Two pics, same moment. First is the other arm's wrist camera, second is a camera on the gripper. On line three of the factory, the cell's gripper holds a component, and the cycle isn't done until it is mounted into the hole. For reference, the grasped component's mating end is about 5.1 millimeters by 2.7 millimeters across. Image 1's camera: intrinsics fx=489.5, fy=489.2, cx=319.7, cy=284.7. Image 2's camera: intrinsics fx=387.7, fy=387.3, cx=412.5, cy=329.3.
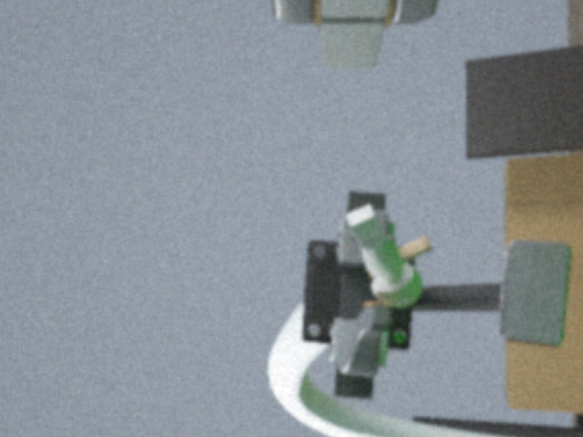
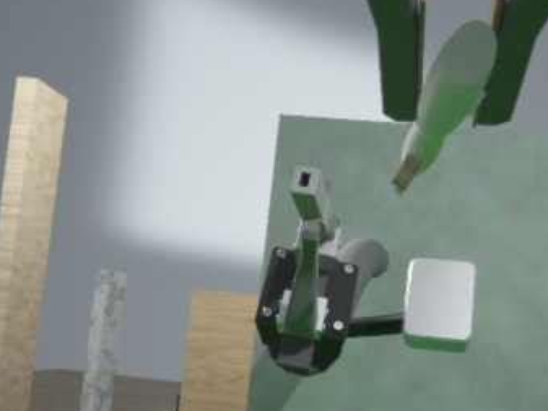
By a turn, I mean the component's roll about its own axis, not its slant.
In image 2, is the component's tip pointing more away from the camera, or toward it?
away

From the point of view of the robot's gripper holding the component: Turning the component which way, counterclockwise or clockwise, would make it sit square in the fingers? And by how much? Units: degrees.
28 deg counterclockwise

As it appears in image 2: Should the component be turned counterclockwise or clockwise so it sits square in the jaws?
counterclockwise

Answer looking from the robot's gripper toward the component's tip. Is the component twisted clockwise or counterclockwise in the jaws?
clockwise

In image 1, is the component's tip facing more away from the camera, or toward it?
toward

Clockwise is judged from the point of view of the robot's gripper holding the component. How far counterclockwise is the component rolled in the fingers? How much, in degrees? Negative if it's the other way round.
-28
